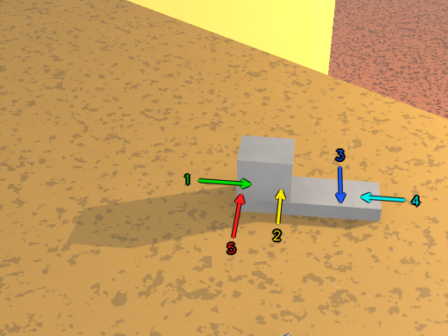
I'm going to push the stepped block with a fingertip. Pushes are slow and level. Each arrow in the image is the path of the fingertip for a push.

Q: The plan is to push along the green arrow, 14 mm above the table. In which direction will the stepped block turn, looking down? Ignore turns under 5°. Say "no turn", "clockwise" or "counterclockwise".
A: no turn
